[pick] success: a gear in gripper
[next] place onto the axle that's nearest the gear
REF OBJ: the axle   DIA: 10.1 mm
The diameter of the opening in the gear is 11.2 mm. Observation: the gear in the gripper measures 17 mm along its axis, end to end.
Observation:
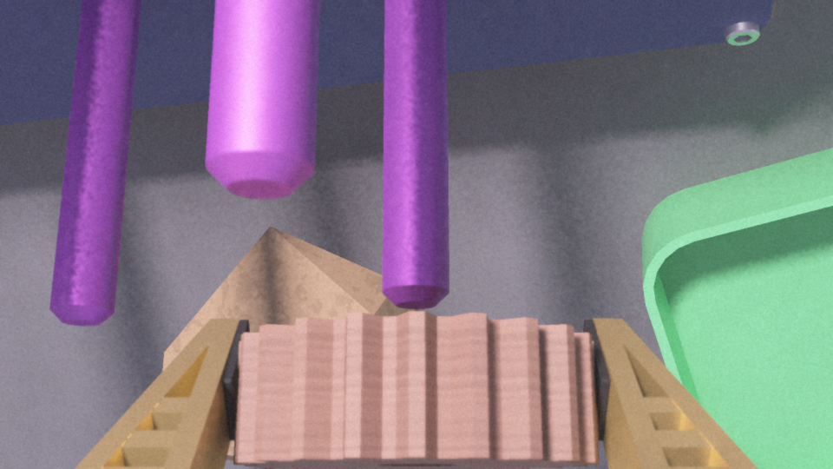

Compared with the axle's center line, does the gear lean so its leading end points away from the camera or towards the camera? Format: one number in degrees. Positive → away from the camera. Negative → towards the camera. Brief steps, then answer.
If it were straight, the gear would be seen about 81° from end-on
It's seen about 81° from end-on
Its back end leans 81 - 81 = 0°
Final answer: 0
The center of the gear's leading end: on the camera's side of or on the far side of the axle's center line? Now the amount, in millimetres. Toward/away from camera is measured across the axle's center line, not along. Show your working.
Leading end at [416, 344], axle at [415, 305]
Gap along the axis ≈ 6.2 mm
Pushed straight on, it lands at [416, 302]
Its miss has a component of 3.1 px towards the camera
Scale that way ≈ 1.35 px/mm
Offset = 3.1 / 1.35 = 2.3 mm
Final answer: 2.3 mm to the camera's side
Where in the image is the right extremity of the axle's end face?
[436, 305]
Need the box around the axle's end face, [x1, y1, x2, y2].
[395, 301, 436, 309]
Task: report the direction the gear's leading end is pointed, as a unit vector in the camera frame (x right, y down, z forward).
[0.00, -0.96, 0.27]
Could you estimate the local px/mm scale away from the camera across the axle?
1.3
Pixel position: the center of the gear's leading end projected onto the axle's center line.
[415, 347]
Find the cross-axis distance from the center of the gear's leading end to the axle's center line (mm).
2.3
